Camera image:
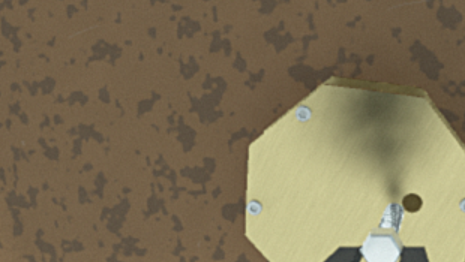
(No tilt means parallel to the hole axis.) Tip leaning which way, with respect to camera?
Away from the camera.

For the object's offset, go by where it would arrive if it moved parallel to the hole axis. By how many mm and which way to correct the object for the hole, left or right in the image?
7 mm right

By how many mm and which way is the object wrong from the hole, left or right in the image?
7 mm left

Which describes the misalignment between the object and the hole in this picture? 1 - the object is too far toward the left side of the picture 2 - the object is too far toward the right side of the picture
1

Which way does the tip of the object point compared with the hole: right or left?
Right

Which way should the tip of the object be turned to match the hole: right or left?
Left

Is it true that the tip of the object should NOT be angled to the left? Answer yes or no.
no
